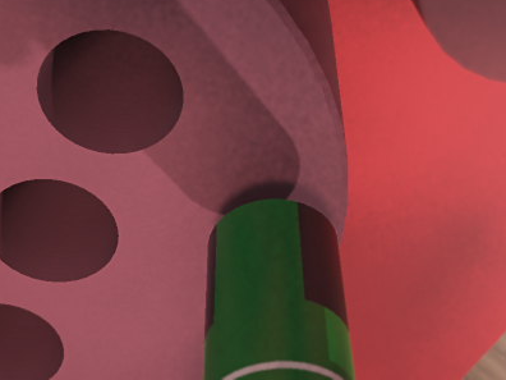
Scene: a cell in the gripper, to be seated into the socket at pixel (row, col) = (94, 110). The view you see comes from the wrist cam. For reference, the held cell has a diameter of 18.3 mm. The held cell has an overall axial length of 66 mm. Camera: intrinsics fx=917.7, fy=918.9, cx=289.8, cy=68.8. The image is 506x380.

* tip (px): (273, 245)
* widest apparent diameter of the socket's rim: 148 px
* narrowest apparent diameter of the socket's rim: 122 px
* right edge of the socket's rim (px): (183, 103)
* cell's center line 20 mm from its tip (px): (278, 363)
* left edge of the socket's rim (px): (36, 85)
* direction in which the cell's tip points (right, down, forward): [-0.05, -0.57, 0.82]
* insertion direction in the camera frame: [-0.02, -0.50, 0.86]
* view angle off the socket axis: 33°
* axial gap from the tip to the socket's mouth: 8.5 mm
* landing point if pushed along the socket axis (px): (273, 207)
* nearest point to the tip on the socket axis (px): (100, 128)

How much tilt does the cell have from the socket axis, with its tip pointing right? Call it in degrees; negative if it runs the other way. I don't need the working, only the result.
-2

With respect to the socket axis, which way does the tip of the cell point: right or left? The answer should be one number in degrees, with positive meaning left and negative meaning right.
2

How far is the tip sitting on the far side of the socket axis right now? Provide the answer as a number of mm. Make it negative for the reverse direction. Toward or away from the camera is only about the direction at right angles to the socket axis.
16.3

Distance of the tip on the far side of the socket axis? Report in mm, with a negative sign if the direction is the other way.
16.3

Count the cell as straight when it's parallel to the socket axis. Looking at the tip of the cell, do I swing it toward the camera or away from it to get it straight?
Away

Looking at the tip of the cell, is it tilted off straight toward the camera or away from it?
Toward
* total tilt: 5°
